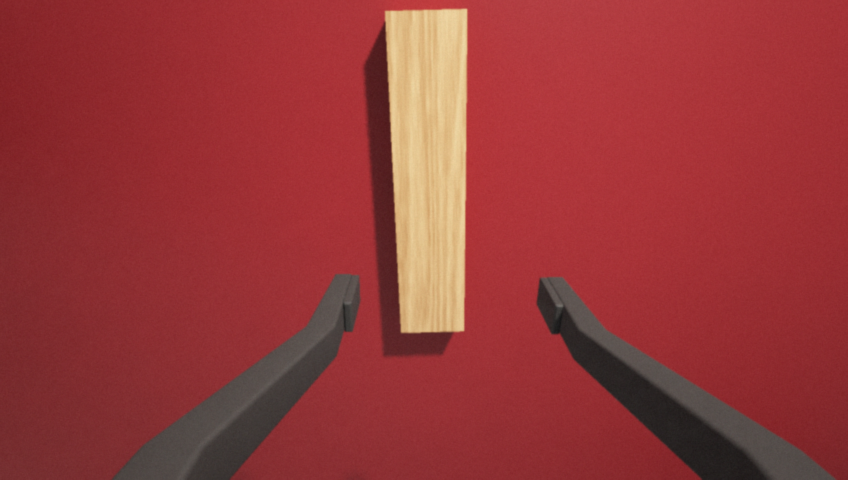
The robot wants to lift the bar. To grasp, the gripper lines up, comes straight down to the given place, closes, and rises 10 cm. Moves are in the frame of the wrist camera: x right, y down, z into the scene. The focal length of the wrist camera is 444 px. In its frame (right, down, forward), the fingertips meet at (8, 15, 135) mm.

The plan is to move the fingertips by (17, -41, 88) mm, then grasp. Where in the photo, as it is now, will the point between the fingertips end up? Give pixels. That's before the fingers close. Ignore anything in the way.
(473, 188)

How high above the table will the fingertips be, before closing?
4 mm

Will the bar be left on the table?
Yes.
